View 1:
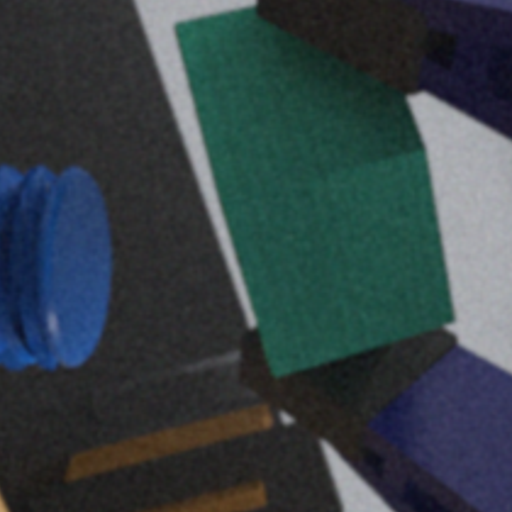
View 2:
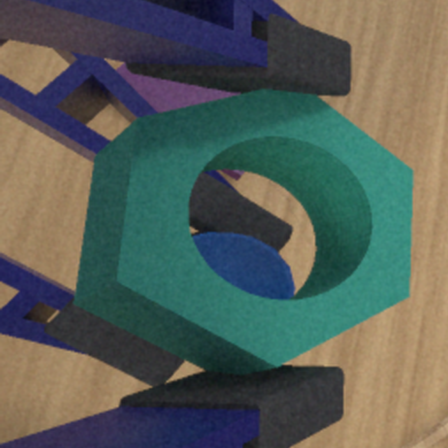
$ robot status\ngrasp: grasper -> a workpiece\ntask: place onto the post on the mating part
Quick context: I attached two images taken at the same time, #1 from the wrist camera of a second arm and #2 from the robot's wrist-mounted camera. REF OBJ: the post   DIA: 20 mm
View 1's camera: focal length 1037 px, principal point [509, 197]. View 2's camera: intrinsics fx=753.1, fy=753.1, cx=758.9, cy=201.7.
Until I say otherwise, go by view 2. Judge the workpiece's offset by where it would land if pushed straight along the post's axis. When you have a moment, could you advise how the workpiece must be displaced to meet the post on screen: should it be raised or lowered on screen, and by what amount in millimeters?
Lowered, 7.2 mm
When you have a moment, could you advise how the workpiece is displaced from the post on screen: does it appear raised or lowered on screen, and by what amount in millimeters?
Raised, 7.2 mm
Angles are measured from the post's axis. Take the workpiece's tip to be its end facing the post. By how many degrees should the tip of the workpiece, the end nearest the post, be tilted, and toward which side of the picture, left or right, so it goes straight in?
15° to the right
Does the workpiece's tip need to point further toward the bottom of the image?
No
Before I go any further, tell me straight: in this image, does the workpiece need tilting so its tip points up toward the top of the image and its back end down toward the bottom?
Yes
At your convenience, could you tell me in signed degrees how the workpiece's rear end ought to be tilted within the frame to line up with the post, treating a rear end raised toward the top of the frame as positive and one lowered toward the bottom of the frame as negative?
-9°
